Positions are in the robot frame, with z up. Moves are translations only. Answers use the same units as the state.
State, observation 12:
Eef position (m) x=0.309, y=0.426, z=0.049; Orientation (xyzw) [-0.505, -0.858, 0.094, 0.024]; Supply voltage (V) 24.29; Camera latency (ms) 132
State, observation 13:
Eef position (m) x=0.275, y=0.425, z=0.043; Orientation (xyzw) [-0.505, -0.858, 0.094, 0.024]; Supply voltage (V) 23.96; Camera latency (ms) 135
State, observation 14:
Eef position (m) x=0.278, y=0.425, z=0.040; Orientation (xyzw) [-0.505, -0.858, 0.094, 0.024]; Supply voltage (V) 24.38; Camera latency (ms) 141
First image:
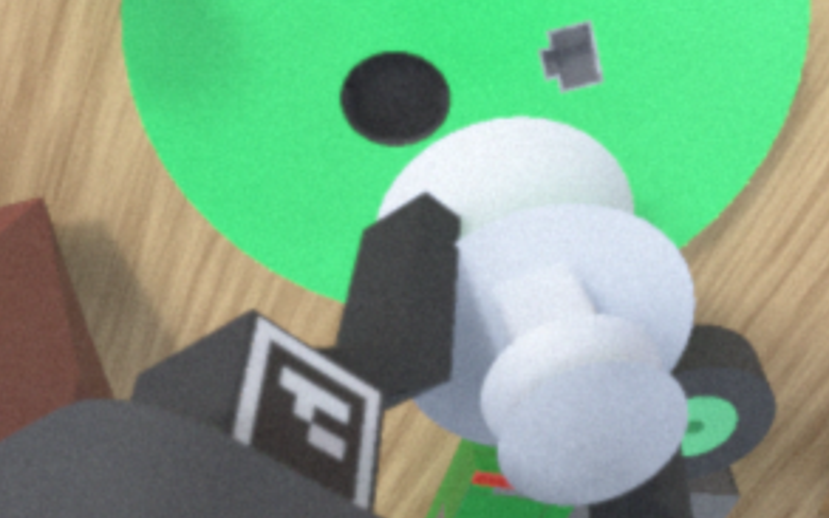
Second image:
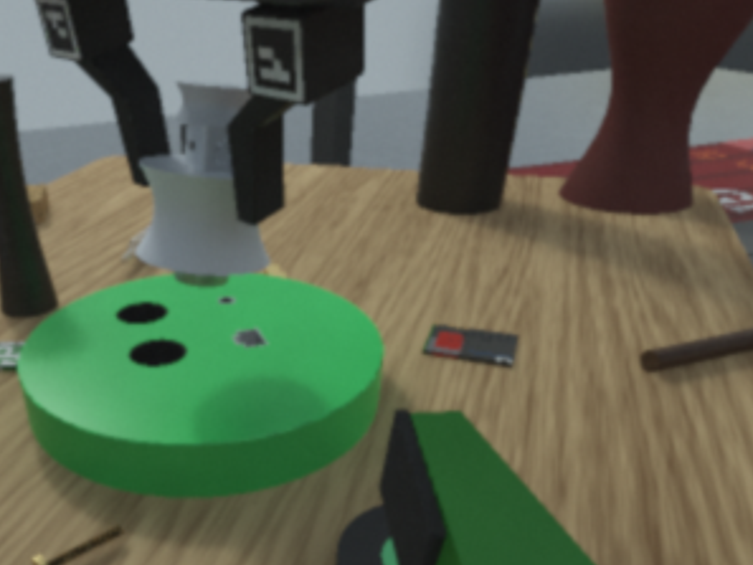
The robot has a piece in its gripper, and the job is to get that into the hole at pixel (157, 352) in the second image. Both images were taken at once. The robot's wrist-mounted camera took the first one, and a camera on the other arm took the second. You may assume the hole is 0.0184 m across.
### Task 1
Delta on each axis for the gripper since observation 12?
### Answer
x=-0.031, y=-0.001, z=-0.009

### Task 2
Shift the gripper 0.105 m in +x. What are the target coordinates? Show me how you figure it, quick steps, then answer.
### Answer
Now at x=0.278, y=0.425, z=0.040
Move by x=0.105, y=0.000, z=0.000
x: 0.278 + 0.105 = 0.383
y: 0.425 + 0.000 = 0.425
z: 0.040 + 0.000 = 0.040
So: x=0.383, y=0.425, z=0.040

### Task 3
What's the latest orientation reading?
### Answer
[-0.505, -0.858, 0.094, 0.024]
